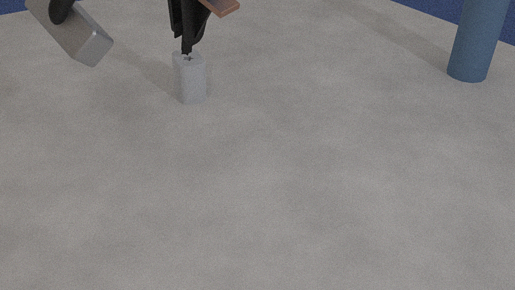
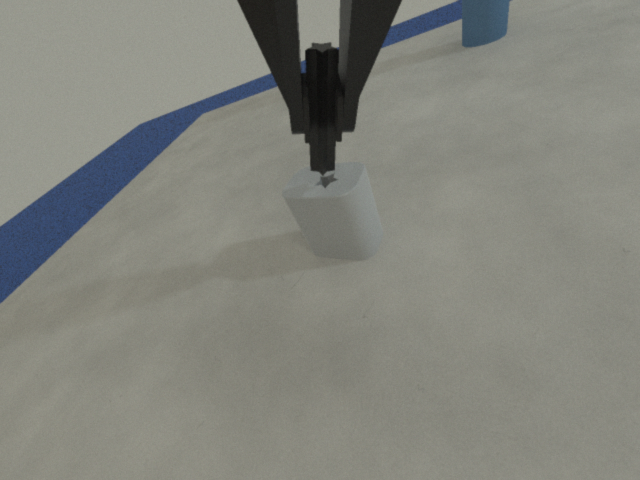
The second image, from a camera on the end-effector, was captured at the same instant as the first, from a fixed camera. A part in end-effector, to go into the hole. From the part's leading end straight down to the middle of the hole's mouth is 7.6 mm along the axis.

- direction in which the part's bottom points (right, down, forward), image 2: [0.01, 0.62, 0.78]
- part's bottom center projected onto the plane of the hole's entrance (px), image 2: (328, 183)
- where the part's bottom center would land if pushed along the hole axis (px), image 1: (186, 59)
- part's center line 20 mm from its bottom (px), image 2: (322, 125)
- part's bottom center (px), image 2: (322, 168)
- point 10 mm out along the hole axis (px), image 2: (319, 161)
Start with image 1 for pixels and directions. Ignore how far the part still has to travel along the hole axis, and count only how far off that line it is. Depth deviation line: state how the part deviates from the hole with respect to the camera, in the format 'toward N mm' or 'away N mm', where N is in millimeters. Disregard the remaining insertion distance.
toward 2.3 mm
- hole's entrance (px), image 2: (326, 180)
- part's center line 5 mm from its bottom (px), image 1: (186, 48)
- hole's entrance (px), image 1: (188, 58)
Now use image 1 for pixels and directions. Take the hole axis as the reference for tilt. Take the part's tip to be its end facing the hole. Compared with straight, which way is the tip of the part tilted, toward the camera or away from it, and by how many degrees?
Away from the camera, 20°
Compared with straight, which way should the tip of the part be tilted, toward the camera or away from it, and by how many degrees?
Toward the camera, 20°
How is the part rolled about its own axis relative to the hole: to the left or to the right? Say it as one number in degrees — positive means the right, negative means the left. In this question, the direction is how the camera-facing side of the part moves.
6
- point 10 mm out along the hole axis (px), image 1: (187, 48)
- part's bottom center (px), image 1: (185, 52)
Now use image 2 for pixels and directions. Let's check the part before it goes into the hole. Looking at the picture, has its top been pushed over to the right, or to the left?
Right
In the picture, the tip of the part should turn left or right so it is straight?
right
